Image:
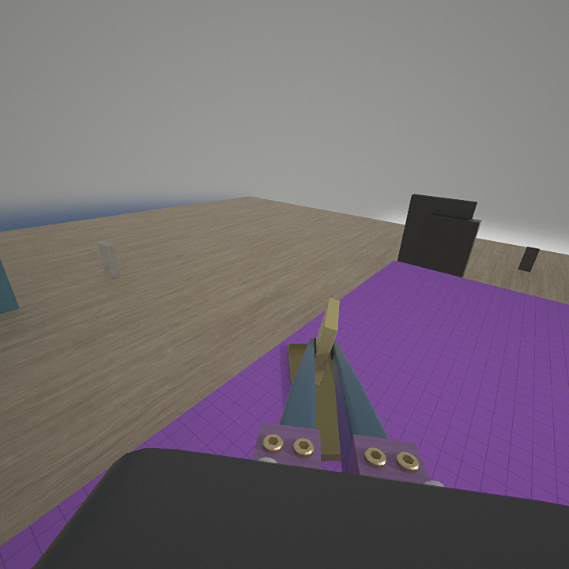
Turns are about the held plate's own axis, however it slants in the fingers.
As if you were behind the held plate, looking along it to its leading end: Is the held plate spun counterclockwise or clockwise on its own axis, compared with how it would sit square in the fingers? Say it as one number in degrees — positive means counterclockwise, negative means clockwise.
-10

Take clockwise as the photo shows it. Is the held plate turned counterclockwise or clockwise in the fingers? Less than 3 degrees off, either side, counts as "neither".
clockwise

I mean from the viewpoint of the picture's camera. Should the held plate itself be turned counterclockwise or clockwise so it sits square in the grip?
counterclockwise

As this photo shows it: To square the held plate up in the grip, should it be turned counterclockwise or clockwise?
counterclockwise
